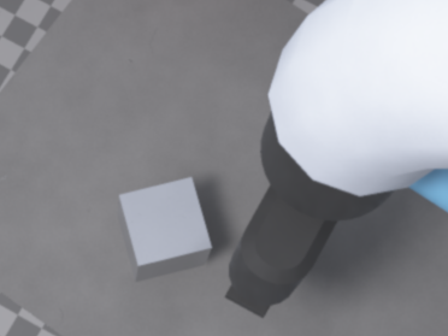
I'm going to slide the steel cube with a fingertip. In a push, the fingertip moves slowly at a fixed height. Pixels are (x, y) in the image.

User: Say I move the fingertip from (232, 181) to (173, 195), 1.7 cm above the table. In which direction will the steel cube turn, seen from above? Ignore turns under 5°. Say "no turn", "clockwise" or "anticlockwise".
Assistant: anticlockwise
